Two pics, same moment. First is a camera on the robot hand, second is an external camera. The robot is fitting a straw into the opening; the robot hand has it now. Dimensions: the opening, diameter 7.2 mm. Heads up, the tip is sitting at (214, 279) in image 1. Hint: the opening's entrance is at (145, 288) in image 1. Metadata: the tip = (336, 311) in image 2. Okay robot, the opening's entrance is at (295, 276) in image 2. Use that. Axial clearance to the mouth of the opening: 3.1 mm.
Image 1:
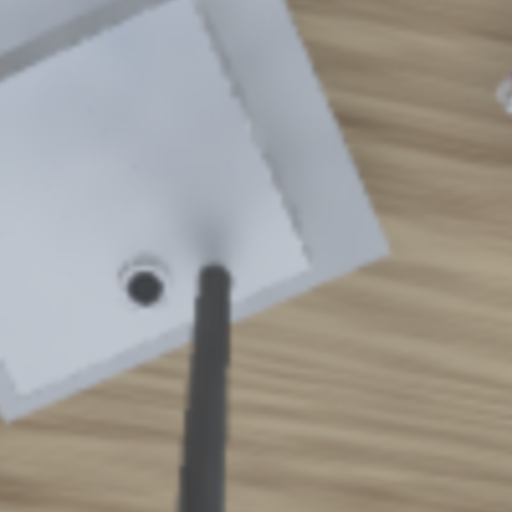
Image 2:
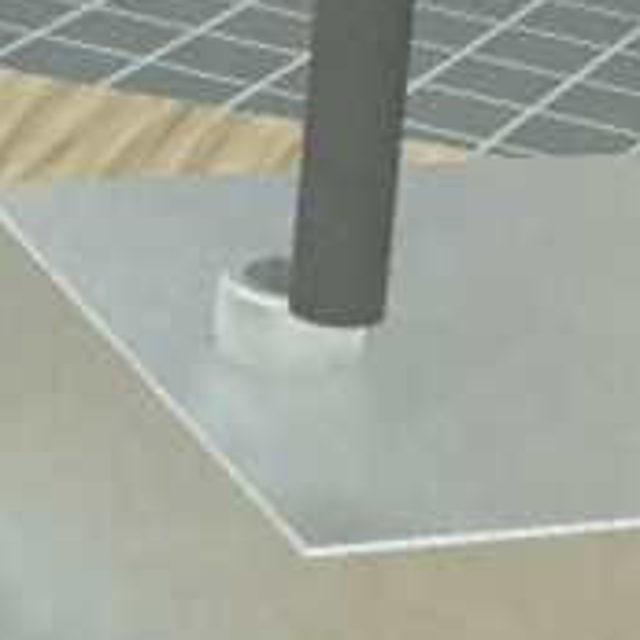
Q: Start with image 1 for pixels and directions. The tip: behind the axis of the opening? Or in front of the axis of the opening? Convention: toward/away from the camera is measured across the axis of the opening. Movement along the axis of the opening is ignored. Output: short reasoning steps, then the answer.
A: Image 1: tip at (214, 279), opening at (145, 288)
Image 2: tip at (336, 311), opening at (295, 276)
Let g be the gap along the axis, d the offset away from image 1's camera, and s the offset to the right in image 1
s ≈ 13.3 mm
In image 1 it looks -2.5 mm out along the axis: 0.32 g + 0.94 d - 0.06 s = -2.5
In image 2 it looks -2.0 mm out along the axis: 0.93 g - 0.01 d - 0.36 s = -2.0
Solving: g = 3.0 mm, d = -2.8 mm
=> In front
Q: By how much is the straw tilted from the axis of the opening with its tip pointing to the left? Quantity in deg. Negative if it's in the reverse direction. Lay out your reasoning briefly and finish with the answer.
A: Tip at (214, 279)
50 mm back along its center line: (208, 384)
If it were straight, that would be at (221, 378)
The difference has a component of 13.4 px to the left
At about 6.22 px/mm, that's 13.4 / 6.22 = 2.2 mm
Its back end leans asin(2.2 / 50) = 3° that way, so its tip points to the right
=> -3
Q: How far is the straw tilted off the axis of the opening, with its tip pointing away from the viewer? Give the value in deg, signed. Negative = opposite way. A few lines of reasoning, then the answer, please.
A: Tip at (214, 279)
50 mm back along its center line: (208, 384)
If it were straight, that would be at (221, 378)
The difference has a component of 5.6 px away from the viewer
At about 5.77 px/mm, that's 5.6 / 5.77 = 1.0 mm
Its back end leans asin(1.0 / 50) = 1° that way, so its tip points toward the viewer
=> -1
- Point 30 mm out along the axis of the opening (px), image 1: (141, 344)
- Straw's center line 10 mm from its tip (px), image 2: (349, 168)
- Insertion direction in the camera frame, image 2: [-0.10, 0.96, 0.26]
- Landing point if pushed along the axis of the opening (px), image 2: (331, 354)
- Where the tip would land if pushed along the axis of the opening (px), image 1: (214, 274)
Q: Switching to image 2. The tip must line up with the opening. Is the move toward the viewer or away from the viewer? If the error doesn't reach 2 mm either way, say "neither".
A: Away
